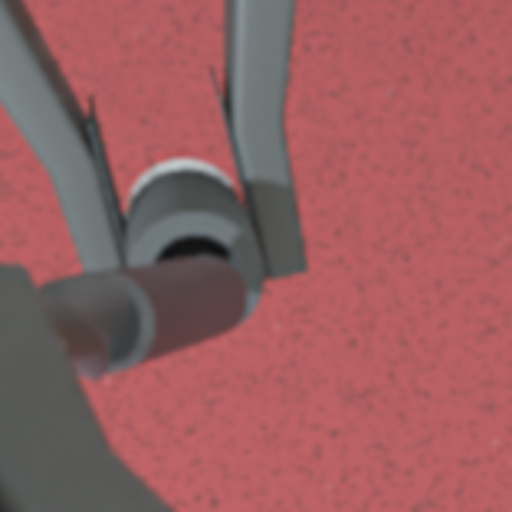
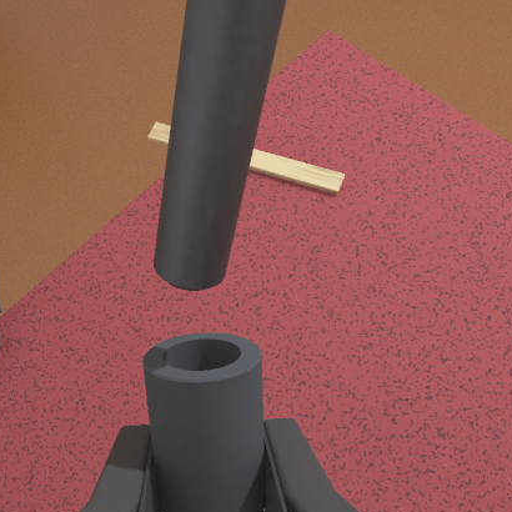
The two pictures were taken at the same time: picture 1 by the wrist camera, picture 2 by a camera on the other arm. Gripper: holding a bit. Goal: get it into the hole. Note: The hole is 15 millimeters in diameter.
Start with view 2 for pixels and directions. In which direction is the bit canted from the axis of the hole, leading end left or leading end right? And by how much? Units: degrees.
Left, 12°
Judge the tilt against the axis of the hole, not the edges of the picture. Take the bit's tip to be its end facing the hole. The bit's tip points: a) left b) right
a
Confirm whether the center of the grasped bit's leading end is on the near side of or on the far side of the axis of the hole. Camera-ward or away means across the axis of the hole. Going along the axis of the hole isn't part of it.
Near side
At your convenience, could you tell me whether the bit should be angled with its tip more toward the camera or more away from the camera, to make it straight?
Toward
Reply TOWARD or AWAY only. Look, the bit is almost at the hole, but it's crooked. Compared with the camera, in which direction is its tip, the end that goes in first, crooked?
AWAY
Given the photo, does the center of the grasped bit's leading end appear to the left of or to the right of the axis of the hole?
Left
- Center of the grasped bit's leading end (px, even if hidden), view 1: (208, 296)
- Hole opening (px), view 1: (196, 276)
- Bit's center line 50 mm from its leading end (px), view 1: (121, 317)
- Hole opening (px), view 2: (201, 353)
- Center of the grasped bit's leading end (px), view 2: (188, 274)
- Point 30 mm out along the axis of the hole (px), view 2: (190, 193)
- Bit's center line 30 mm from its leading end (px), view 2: (218, 101)
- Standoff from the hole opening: 16.2 mm
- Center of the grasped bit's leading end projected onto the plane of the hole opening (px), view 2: (194, 356)
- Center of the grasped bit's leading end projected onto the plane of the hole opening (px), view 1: (202, 268)
